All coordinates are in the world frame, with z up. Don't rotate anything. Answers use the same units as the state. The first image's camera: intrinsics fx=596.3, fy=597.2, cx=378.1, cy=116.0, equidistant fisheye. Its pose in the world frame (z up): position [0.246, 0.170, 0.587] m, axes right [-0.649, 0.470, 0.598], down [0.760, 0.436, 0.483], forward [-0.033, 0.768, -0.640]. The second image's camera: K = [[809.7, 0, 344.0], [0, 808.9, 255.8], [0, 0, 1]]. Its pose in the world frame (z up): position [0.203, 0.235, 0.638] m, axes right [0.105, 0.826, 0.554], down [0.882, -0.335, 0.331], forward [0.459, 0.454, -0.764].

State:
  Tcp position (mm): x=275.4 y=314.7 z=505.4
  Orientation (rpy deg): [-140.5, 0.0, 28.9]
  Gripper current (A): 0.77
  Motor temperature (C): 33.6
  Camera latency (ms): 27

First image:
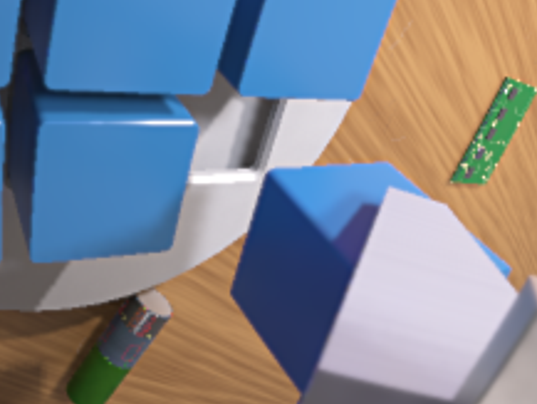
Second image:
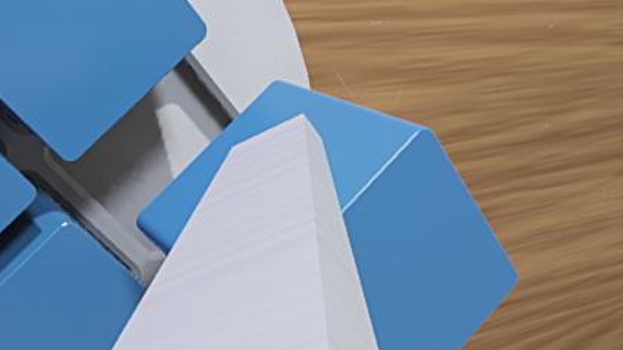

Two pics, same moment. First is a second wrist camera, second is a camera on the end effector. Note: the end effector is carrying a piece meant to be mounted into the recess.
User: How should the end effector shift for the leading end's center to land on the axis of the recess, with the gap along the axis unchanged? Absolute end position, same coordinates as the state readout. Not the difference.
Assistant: x=275.3 y=314.6 z=505.4
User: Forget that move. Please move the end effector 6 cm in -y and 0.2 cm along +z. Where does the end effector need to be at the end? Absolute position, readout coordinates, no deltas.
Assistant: x=275.4 y=254.7 z=507.4
